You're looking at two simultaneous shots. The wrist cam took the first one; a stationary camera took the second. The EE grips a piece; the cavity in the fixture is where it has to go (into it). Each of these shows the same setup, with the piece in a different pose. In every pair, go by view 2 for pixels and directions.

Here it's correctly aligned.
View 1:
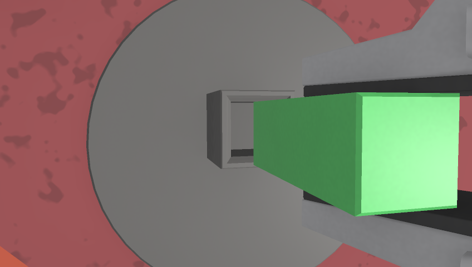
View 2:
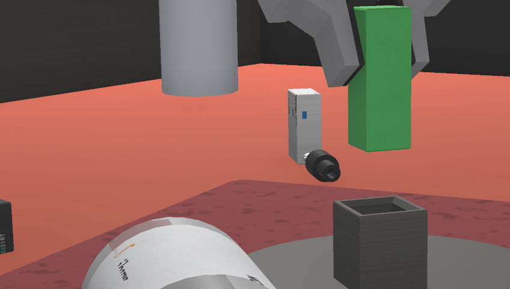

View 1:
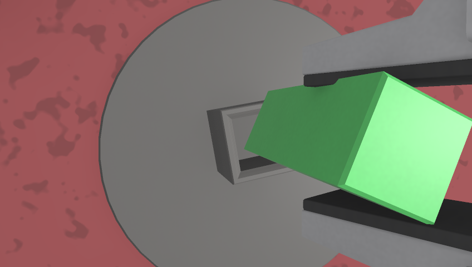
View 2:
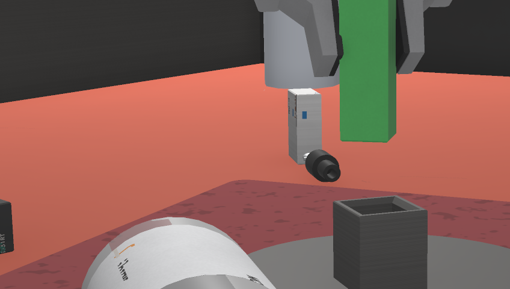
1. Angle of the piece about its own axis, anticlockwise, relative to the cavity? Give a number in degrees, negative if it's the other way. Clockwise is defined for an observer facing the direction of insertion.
-34

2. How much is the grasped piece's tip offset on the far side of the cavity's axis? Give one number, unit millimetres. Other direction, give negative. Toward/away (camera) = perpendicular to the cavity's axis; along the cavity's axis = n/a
-4
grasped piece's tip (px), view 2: (368, 138)
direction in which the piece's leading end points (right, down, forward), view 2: [0.02, 0.98, 0.17]

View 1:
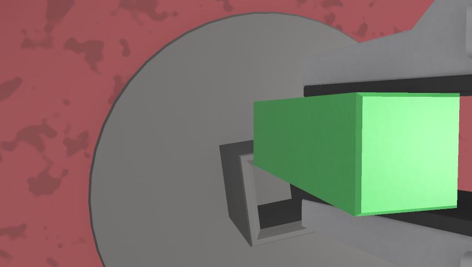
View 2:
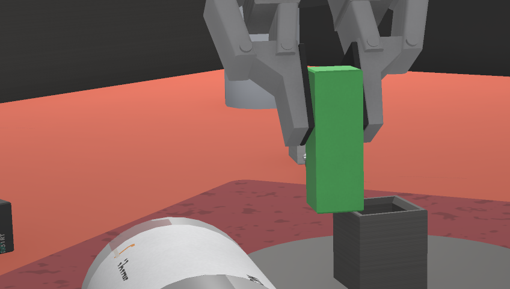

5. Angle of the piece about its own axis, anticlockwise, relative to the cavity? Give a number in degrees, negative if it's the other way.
-8

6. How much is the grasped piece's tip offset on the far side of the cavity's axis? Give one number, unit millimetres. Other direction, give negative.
-7
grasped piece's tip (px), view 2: (334, 207)
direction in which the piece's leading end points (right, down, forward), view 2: [0.02, 0.99, 0.17]

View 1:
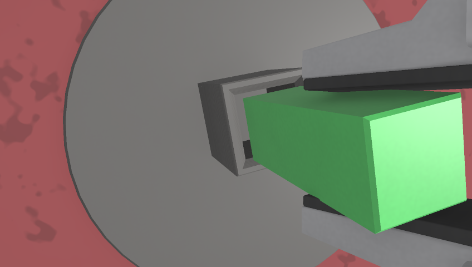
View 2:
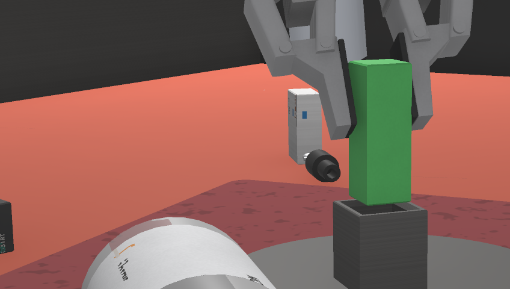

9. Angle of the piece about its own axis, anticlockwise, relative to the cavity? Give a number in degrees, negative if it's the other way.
0

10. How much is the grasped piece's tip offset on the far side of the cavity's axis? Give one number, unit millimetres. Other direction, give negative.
0
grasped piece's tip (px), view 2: (379, 199)
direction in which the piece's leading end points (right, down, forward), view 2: [0.02, 0.98, 0.17]

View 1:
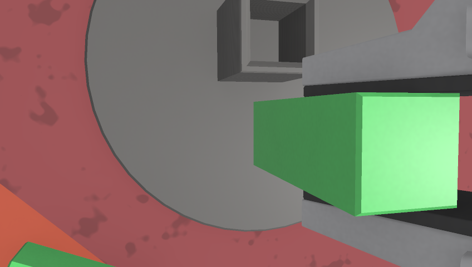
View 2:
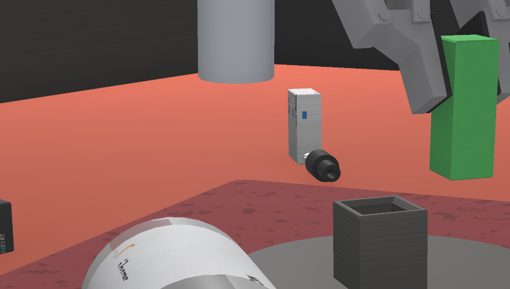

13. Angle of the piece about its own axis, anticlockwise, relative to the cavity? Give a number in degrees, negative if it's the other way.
0

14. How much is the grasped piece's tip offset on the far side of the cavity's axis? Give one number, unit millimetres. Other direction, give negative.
10
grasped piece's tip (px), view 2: (460, 174)
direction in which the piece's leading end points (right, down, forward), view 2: [0.00, 0.98, 0.21]

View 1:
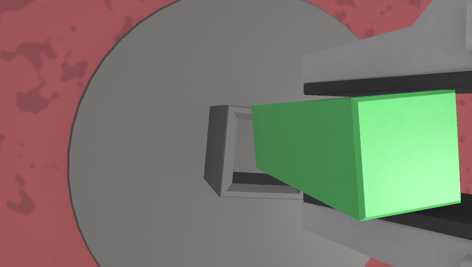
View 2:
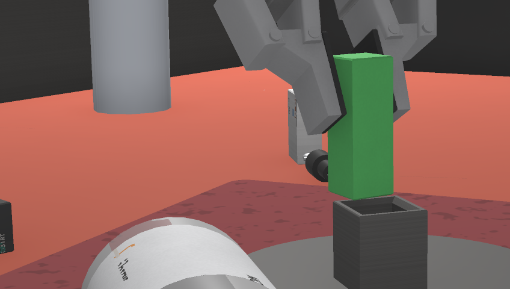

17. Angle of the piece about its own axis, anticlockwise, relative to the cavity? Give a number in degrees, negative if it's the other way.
10
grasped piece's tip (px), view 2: (360, 193)
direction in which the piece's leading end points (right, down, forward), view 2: [0.03, 0.98, 0.18]
